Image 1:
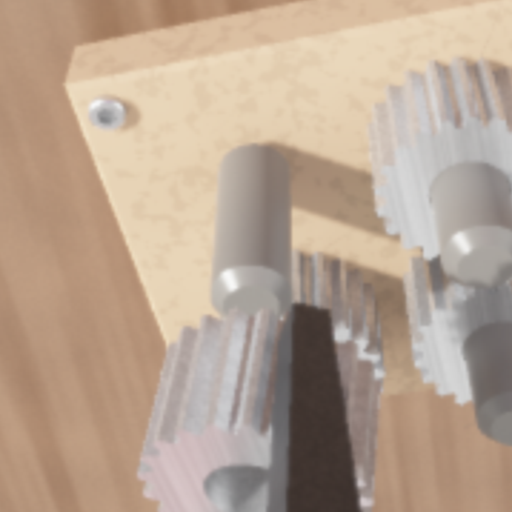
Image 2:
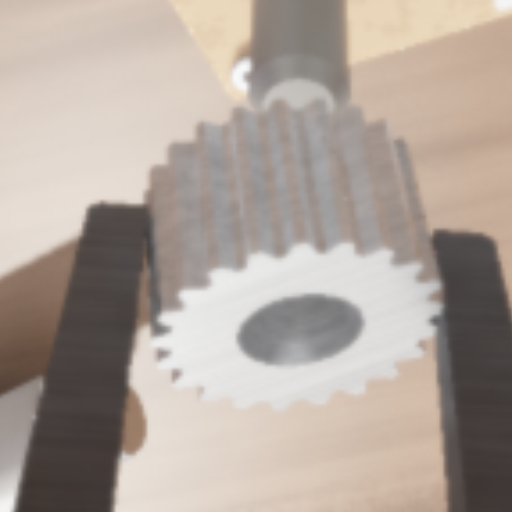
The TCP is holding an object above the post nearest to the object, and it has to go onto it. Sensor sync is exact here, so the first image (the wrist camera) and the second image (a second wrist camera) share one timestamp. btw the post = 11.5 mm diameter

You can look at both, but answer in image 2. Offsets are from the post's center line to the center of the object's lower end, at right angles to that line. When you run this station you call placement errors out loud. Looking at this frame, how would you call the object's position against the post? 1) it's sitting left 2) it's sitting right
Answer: 1
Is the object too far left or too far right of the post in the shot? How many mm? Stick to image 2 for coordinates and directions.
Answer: Left, 2.0 mm
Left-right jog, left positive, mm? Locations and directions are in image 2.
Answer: -2.0 mm
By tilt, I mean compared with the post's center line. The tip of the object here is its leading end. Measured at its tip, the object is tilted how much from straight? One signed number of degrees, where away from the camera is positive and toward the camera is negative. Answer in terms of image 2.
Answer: -6°
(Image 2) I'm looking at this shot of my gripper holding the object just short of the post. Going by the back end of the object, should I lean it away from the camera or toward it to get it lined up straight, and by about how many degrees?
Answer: Toward the camera, 6°
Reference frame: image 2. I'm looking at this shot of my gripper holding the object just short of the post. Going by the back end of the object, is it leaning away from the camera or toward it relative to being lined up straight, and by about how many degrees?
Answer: Away from the camera, 6°
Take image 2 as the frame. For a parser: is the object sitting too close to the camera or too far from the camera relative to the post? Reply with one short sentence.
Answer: It is too close to the camera.
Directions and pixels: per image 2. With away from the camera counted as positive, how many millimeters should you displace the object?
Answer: 2.6 mm
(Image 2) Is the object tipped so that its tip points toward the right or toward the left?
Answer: Its tip points toward the left.
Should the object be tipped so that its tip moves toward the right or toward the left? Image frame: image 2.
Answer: Its tip should move toward the right.
